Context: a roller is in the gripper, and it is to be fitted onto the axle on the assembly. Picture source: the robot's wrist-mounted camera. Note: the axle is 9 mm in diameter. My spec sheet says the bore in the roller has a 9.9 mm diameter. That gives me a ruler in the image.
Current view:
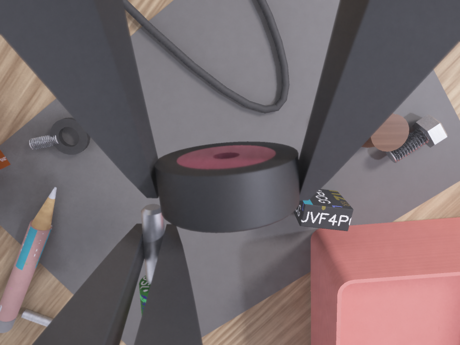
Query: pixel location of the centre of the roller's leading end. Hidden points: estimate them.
(230, 203)
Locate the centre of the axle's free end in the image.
(152, 207)
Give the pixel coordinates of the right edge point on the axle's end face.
(159, 206)
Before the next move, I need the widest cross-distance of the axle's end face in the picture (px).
16 px
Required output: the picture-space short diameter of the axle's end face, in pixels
6 px
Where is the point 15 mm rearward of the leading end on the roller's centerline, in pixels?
(226, 164)
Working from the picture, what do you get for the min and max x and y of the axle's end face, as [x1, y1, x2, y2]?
[144, 203, 159, 210]
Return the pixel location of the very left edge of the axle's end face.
(144, 207)
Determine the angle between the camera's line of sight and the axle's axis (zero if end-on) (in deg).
65 deg
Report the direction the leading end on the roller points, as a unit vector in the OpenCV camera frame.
[0.08, 0.96, 0.27]
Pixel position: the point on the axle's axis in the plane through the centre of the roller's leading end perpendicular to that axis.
(151, 194)
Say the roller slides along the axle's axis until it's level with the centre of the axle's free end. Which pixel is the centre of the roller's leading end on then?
(229, 216)
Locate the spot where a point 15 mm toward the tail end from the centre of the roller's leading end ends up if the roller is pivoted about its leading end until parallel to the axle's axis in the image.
(230, 165)
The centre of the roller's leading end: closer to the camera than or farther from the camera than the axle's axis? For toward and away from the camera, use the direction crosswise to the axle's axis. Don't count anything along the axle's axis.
closer
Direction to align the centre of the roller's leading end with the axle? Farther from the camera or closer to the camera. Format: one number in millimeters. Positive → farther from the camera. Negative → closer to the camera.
10.7
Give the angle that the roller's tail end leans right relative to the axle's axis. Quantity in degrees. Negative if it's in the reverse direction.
-5
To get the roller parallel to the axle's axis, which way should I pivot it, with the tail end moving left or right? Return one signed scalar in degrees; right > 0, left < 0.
5
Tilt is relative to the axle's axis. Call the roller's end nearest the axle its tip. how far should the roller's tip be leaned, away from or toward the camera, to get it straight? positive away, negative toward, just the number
+4°
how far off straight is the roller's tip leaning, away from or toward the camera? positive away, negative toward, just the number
-4°
